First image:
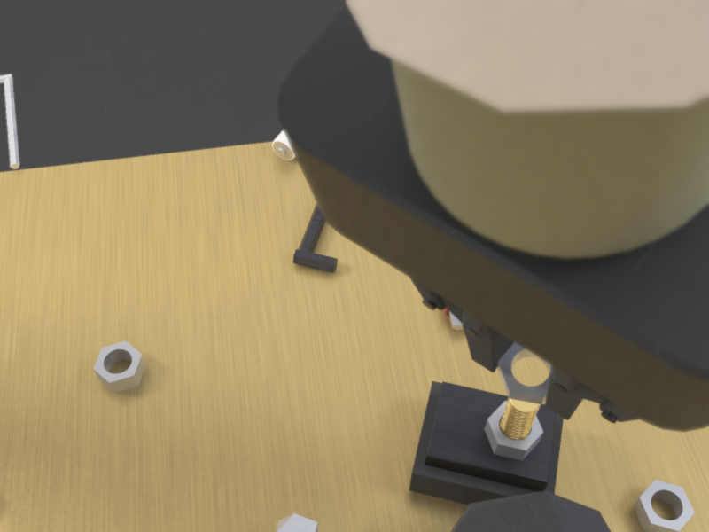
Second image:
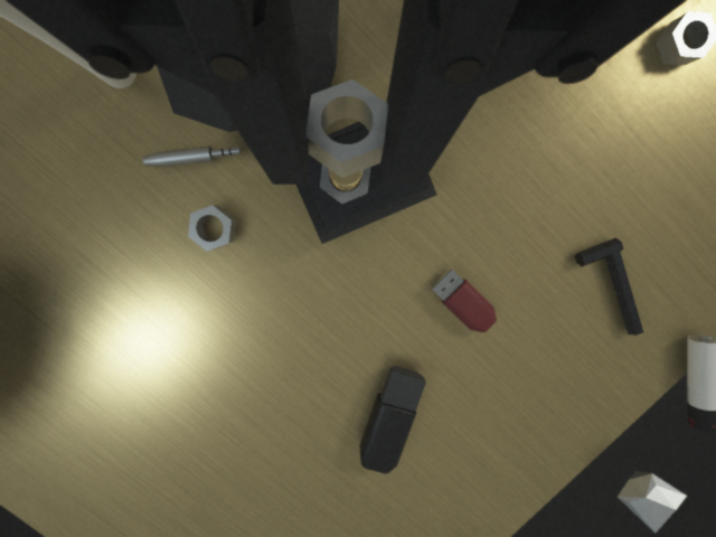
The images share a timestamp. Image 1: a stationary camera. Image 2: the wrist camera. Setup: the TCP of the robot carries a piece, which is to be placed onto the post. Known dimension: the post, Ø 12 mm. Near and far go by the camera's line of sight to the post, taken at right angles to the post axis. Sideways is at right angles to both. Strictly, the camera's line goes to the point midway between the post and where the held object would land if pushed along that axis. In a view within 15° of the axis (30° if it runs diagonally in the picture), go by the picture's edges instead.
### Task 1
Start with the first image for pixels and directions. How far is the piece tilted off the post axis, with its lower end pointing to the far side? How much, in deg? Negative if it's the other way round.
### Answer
17

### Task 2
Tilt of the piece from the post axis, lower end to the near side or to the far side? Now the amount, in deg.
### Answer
far side, 17°

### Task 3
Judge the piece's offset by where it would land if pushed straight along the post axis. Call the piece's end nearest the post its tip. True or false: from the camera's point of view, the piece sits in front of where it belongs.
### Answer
True

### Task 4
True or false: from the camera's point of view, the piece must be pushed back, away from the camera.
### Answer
True
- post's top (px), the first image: [525, 397]
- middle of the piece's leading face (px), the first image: [529, 375]
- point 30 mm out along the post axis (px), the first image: [539, 358]
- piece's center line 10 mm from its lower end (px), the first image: [530, 367]
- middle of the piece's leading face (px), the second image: [347, 140]
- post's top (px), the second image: [345, 168]
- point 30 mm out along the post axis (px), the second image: [347, 154]
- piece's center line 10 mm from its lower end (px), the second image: [347, 120]
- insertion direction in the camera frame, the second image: [-0.04, -0.14, 0.99]
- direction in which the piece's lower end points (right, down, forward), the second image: [-0.03, 0.15, 0.99]
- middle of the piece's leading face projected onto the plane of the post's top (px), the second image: [346, 154]
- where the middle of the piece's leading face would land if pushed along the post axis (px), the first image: [518, 406]
